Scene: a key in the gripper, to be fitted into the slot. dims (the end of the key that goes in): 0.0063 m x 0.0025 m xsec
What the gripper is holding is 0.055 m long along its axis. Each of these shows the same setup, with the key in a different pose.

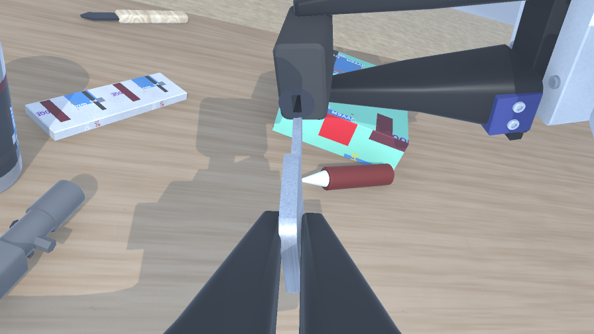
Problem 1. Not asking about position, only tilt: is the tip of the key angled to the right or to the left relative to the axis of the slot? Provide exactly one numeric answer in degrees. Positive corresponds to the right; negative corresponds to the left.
-6
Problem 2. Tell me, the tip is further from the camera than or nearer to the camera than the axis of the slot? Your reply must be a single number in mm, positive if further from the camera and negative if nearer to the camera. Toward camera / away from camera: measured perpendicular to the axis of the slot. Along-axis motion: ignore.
-1.4
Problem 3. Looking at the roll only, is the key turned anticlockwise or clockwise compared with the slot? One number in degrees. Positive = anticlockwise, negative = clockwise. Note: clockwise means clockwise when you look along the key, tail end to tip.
-1
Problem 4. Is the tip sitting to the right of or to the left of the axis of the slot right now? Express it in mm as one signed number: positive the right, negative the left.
1.7
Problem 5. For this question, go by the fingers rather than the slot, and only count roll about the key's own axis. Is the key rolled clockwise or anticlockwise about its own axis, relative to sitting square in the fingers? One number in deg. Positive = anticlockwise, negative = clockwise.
6
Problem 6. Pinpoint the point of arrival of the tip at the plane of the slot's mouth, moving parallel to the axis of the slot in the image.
(302, 101)
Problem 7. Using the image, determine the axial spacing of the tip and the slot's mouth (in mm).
10.7

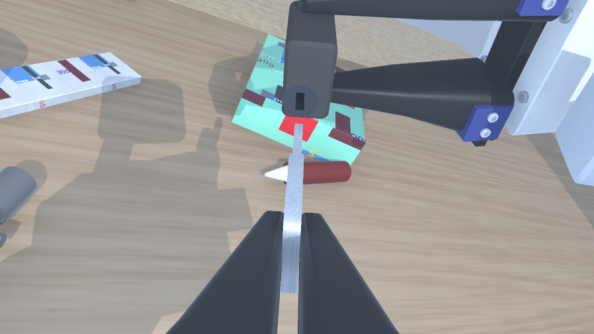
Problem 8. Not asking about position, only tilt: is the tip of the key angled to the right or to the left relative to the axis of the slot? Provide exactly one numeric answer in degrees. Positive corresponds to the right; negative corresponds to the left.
1
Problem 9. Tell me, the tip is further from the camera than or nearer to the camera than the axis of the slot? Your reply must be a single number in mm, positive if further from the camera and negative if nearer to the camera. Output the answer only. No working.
2.2
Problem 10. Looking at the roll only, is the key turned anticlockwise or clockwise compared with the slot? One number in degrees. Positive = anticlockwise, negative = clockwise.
2
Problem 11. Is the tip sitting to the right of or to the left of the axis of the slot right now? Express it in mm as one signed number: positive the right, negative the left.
-0.2
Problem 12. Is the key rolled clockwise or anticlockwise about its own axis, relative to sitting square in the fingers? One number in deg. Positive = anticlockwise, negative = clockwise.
0
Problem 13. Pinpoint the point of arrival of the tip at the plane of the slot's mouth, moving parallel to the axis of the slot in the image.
(299, 107)
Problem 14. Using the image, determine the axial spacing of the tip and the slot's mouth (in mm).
10.7

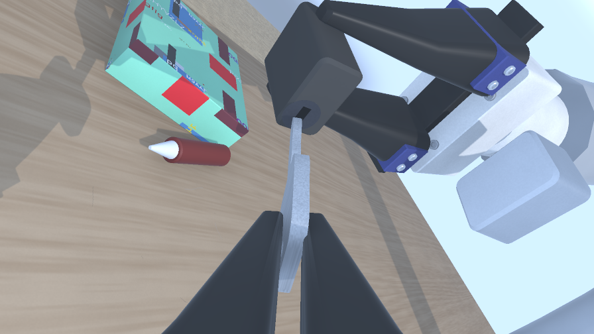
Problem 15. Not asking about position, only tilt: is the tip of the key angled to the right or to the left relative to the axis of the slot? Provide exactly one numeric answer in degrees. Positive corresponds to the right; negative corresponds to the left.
10
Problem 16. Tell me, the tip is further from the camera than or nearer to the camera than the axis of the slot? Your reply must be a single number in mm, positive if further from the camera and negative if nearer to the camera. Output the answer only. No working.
1.0
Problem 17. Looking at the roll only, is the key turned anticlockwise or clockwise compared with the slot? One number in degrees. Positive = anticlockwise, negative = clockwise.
22
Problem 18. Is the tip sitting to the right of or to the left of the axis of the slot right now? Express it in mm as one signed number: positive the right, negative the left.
-1.9
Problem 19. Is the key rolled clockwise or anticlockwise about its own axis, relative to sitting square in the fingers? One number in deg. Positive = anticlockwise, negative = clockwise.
-8
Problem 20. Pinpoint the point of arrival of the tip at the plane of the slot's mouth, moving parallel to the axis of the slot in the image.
(296, 119)
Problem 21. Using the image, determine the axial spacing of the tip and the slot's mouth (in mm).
0.5

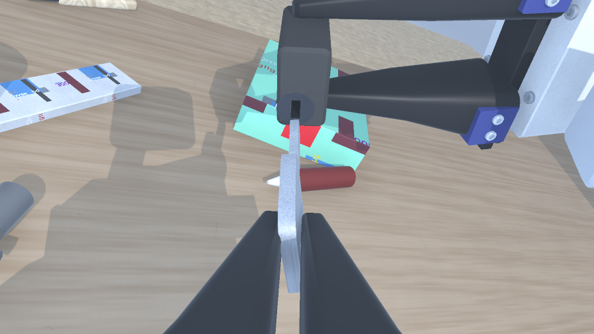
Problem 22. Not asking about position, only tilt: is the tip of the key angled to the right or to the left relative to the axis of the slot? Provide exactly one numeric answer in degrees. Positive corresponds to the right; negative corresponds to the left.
-1
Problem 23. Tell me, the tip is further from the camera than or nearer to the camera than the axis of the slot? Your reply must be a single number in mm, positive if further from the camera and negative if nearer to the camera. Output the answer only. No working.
1.4
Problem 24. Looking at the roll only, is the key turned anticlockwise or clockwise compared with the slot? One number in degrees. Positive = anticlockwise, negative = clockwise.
7
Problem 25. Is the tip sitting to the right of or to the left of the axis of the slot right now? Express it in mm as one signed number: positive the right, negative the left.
0.1
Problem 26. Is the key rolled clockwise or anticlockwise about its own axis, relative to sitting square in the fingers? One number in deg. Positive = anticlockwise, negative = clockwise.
7
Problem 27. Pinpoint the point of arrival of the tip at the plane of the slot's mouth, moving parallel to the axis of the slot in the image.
(295, 112)
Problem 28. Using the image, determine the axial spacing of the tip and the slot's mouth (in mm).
5.1

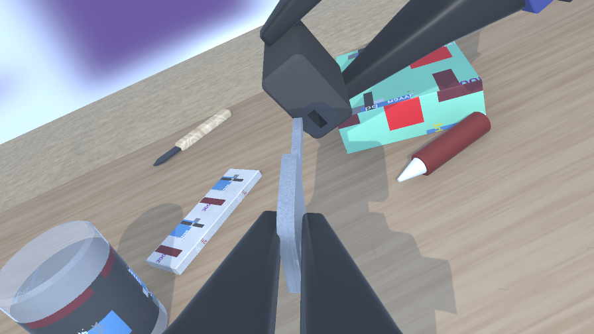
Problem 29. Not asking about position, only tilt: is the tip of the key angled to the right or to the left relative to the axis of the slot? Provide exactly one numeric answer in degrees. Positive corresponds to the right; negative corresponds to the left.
4
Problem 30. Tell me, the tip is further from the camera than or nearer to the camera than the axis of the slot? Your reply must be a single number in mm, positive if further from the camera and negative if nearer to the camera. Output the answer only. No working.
-1.1
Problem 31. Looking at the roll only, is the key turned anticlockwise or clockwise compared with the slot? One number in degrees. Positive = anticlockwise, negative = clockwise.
-35
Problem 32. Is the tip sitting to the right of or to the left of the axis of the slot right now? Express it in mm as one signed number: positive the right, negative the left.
-6.0
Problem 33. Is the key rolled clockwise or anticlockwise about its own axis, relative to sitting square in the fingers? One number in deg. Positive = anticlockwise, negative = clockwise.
8
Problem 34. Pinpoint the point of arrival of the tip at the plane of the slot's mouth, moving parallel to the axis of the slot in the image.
(298, 118)
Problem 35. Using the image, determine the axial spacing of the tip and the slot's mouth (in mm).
1.2

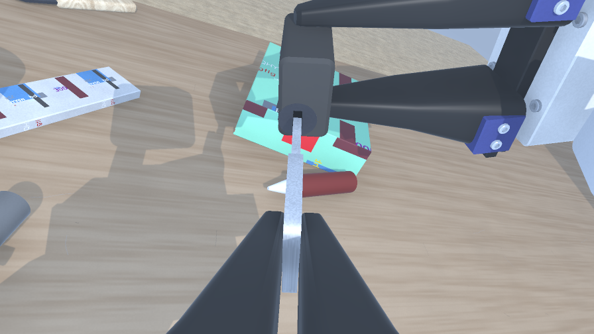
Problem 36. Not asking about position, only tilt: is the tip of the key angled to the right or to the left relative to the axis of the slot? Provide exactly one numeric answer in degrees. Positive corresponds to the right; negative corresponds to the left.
0
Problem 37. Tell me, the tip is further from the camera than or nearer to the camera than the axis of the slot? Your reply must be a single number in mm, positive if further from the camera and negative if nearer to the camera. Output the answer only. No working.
0.0
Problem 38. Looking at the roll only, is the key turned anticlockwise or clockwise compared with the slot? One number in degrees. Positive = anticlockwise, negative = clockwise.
0
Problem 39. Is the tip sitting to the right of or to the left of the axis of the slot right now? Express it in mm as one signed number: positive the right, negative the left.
0.0
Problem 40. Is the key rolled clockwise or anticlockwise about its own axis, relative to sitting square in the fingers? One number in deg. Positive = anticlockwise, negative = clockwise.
0
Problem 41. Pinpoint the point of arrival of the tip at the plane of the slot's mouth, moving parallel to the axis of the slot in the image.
(297, 119)
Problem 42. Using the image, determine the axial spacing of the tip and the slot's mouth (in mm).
0.1

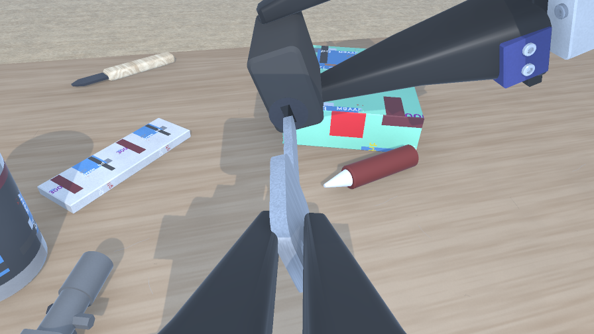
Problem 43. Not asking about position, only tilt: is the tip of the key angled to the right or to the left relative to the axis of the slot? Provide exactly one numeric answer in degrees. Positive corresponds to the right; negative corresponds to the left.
-3
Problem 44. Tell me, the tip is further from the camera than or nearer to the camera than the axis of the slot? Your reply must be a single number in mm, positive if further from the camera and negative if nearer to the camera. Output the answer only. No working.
1.4
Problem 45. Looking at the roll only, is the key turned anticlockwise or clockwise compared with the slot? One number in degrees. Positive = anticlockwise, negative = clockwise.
-4
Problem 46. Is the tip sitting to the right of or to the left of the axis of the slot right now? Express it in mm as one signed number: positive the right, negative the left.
0.3
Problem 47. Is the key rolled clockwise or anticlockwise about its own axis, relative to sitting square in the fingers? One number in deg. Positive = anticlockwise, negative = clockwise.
17
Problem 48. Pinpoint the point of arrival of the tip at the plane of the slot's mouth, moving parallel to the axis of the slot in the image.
(289, 118)
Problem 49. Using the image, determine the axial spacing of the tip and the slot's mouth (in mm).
0.2

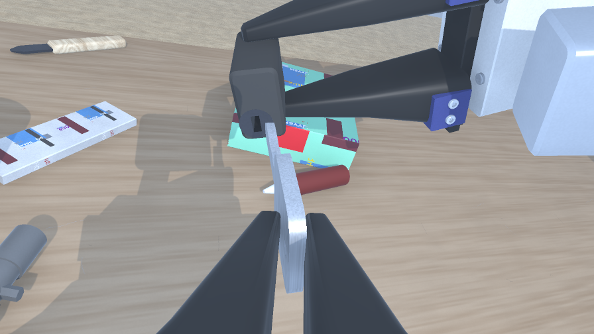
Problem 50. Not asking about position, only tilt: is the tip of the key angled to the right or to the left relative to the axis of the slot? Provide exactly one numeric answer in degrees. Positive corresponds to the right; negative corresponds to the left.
-7
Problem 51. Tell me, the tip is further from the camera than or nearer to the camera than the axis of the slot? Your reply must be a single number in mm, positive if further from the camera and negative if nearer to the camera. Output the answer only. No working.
-9.8
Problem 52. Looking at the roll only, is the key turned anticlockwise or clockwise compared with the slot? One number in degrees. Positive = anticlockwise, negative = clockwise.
-8
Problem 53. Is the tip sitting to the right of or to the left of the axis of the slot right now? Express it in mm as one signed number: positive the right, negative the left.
4.3
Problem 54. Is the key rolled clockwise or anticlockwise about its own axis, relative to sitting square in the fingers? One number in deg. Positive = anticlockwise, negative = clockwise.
0
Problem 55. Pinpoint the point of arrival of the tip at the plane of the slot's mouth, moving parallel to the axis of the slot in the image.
(269, 101)
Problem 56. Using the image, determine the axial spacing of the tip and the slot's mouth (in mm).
13.9
